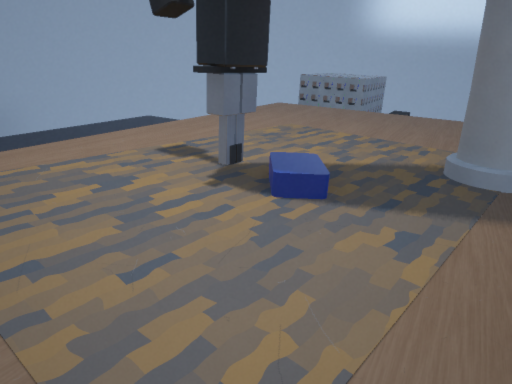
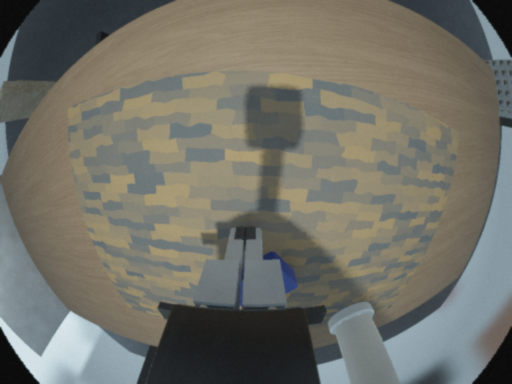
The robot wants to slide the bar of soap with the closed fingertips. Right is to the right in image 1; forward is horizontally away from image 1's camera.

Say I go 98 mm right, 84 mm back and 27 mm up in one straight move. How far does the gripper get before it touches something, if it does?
About 37 mm
